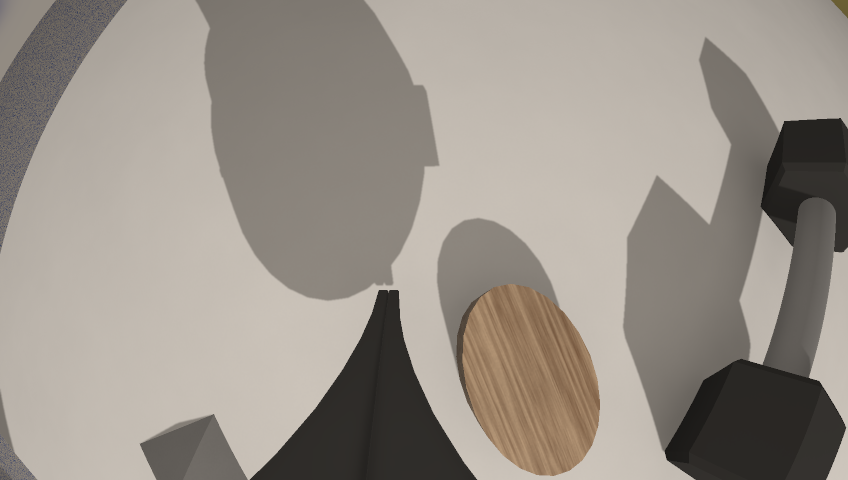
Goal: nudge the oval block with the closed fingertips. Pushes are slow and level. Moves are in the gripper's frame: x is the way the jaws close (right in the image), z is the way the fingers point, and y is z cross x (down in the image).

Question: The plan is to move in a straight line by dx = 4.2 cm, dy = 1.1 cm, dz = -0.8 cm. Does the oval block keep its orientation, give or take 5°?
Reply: No

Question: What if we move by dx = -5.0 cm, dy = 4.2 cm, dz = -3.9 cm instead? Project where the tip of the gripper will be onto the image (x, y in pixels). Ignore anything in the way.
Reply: (245, 459)

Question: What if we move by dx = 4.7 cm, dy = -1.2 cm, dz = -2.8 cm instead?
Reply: (565, 309)

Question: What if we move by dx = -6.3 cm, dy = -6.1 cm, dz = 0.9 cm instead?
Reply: (202, 125)
